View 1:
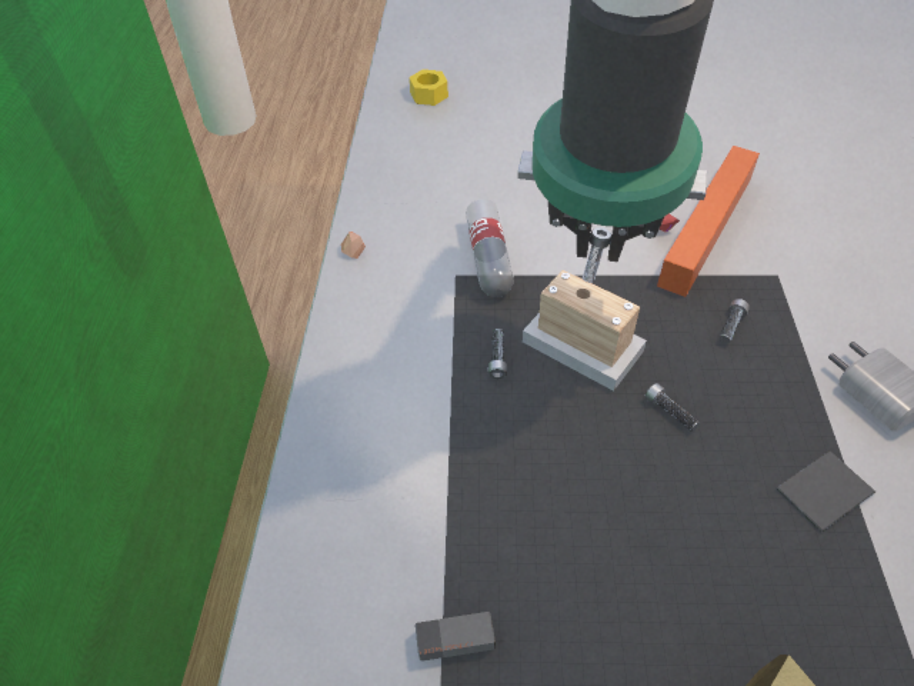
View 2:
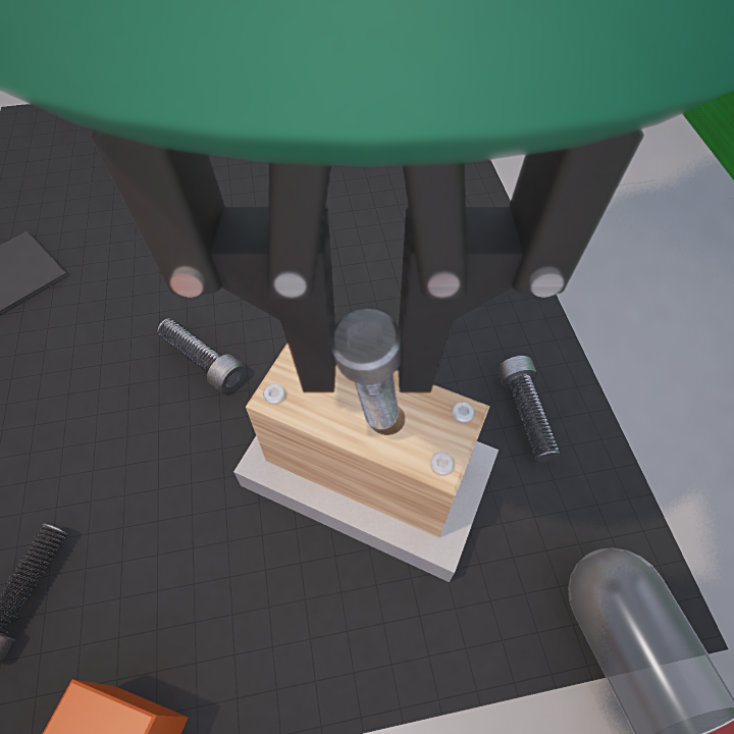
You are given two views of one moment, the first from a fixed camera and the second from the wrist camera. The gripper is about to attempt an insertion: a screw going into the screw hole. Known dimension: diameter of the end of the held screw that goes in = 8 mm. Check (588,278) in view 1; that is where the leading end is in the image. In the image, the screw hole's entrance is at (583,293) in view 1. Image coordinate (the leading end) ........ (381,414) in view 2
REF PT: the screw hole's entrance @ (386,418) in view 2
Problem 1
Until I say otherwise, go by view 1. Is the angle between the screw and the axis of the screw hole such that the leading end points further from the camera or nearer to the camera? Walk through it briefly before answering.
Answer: If it were straight, the screw would be seen about 45° from end-on
It's seen about 51° from end-on
Its back end leans 51 - 45 = 6° further from the camera, so its leading end points nearer to the camera
Final answer: Nearer
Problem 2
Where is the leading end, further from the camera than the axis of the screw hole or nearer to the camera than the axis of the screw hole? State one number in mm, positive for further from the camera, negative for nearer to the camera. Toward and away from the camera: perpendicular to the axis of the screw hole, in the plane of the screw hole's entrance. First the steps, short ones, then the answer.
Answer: View 1: leading end at (588,278), screw hole at (583,293)
View 2: leading end at (381,414), screw hole at (386,418)
Let g be the gap along the axis, d the offset away from view 1's camera, and s the offset to the right in view 1
s ≈ 1.6 mm
In view 1 it looks 9.6 mm out along the axis: 0.7 g + 0.72 d = 9.6
In view 2 it looks 0.9 mm out along the axis: 0.46 g - 0.88 d - 0.06 s = 0.9
Solving: g = 9.7 mm, d = 3.9 mm
Final answer: +3.9
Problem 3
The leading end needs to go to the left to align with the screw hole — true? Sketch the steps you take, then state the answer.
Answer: Leading end at (588,278), screw hole at (583,293)
Gap along the axis ≈ 9.7 mm
Pushed straight in, it lands at (586,289)
Its miss has a component of 2.5 px to the right
Scale that way ≈ 1.6 px/mm
Offset = 2.5 / 1.6 = 1.6 mm
Final answer: Yes
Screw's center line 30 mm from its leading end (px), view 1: (599,240)
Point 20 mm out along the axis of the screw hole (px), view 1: (586,271)
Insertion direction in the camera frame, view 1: [0.02, 0.64, 0.77]
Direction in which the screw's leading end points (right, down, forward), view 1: [-0.10, 0.69, 0.71]
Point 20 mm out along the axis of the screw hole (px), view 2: (389,376)
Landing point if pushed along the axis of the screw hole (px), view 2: (380,432)
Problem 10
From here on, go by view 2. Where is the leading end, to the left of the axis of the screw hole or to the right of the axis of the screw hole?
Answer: Left
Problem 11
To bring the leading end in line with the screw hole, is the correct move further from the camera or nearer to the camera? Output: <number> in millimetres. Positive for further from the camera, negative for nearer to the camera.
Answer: +4.0
